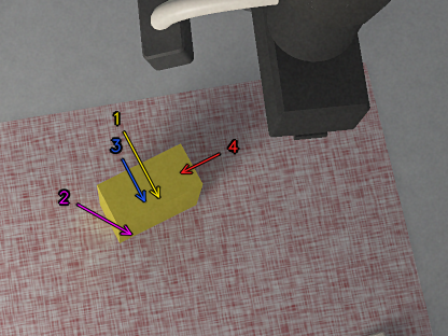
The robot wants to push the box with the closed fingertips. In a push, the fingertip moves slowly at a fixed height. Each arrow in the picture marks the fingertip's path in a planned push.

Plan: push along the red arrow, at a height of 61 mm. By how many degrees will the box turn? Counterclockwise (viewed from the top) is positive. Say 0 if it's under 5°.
0
